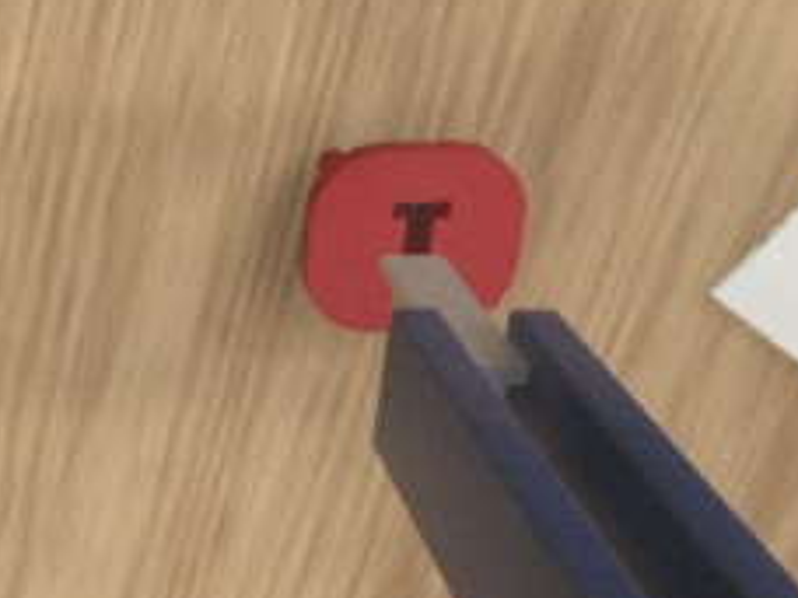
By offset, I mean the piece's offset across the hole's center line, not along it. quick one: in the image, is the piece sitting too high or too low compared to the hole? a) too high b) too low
a

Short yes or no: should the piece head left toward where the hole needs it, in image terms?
No
